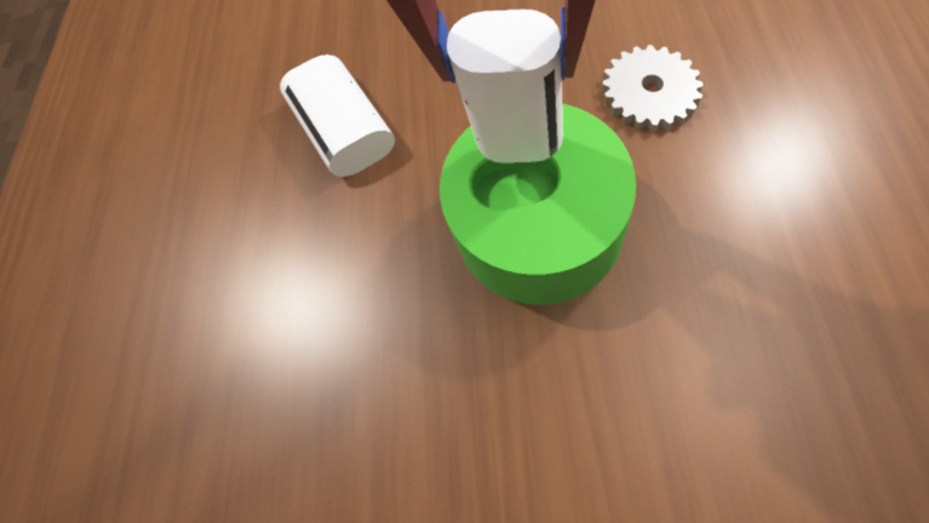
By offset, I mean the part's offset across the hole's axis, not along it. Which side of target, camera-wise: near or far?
Far.
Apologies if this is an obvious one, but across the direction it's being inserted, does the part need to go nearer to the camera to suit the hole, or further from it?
nearer
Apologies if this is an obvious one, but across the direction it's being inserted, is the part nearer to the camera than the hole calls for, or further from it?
further
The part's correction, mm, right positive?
-4 mm
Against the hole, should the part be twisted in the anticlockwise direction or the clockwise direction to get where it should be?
anticlockwise
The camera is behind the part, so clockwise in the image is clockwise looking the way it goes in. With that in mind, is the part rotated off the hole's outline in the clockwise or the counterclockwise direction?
It's rotated off in the clockwise direction.
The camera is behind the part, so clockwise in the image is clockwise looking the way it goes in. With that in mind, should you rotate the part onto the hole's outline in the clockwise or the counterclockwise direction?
Rotate it in the counterclockwise direction.
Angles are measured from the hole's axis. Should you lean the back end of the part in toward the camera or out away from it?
away
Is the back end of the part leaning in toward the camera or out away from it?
toward
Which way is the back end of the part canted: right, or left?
It's canted left.
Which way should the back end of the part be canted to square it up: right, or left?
It should be canted right.
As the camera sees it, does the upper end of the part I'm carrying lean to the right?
No
